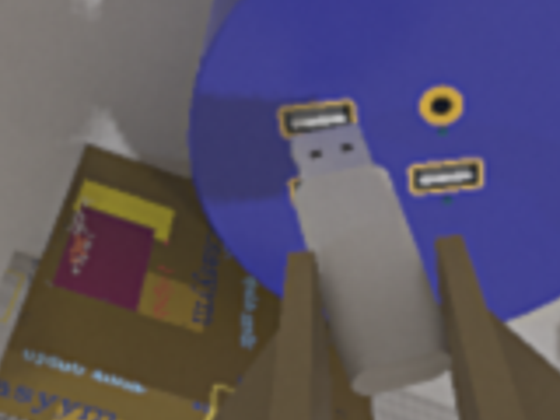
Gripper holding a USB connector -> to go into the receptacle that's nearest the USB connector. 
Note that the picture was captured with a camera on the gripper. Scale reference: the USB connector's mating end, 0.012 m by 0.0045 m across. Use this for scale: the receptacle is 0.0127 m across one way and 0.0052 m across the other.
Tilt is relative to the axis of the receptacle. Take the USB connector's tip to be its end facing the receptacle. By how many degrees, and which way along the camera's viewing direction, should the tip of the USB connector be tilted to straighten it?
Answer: 13.8° away from the camera
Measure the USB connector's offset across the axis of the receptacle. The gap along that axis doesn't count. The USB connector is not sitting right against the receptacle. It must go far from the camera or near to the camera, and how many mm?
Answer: Far from the camera, by 3.0 mm.
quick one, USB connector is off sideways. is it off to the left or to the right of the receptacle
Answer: to the right
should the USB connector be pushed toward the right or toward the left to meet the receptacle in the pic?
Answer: toward the left
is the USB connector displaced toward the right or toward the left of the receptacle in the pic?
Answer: toward the right
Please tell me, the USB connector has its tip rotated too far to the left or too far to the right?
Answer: Too far to the left.
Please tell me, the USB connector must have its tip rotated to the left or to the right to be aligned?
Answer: To the right.
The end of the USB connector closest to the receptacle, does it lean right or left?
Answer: It leans left.
